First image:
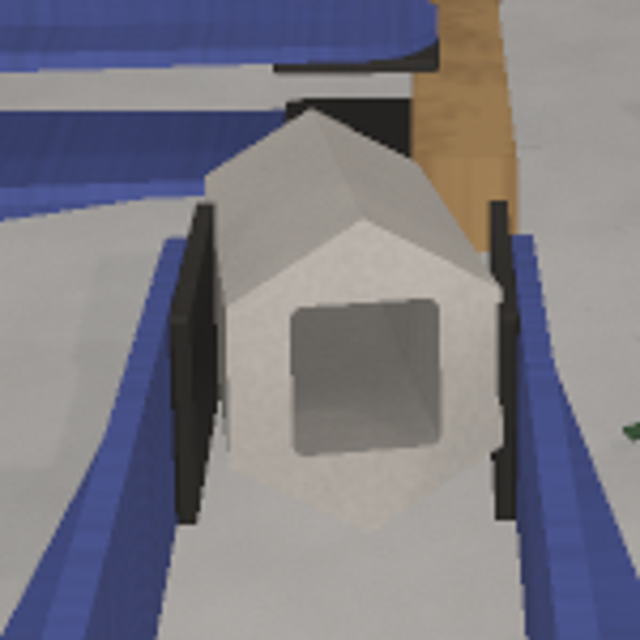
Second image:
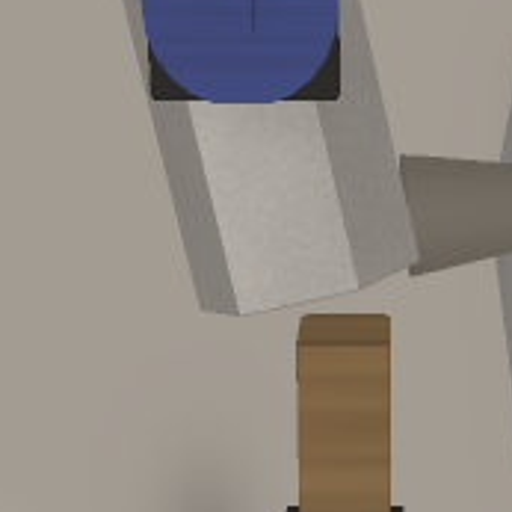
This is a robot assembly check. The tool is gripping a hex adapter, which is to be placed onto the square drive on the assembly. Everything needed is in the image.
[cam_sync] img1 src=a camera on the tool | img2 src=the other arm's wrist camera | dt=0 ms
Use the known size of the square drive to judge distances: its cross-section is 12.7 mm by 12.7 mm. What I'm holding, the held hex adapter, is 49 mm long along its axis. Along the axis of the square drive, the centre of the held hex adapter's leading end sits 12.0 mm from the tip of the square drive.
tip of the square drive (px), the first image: (465, 205)
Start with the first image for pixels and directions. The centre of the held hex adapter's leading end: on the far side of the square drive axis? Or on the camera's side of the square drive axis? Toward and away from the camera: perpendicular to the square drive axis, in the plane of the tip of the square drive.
camera's side
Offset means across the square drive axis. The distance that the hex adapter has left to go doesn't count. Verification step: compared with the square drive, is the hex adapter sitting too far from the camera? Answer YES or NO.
NO
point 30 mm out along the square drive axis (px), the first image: (473, 340)
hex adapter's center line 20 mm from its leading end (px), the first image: (331, 280)
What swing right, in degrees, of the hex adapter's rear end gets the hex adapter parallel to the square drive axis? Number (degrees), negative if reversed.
-8.1
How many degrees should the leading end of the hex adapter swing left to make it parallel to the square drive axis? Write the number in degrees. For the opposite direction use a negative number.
-8.1
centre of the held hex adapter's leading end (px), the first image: (313, 229)
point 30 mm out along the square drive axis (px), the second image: (342, 116)
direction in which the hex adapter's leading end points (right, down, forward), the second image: [0.23, 0.97, 0.10]
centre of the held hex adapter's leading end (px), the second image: (309, 286)
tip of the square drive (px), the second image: (344, 329)
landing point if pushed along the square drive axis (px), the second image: (311, 378)
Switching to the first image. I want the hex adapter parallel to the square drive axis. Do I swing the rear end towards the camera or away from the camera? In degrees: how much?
13.5° away
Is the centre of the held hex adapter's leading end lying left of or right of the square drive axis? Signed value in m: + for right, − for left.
-0.0177
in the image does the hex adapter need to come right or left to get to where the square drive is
right
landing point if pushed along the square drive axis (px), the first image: (318, 181)
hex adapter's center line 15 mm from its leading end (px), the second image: (281, 167)
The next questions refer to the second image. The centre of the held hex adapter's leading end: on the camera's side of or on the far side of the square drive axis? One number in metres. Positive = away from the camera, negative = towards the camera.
-0.0174
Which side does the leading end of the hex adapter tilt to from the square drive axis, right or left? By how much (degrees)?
12.6° right
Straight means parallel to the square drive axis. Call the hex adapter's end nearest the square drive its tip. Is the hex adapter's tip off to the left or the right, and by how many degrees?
The right, 12.6°
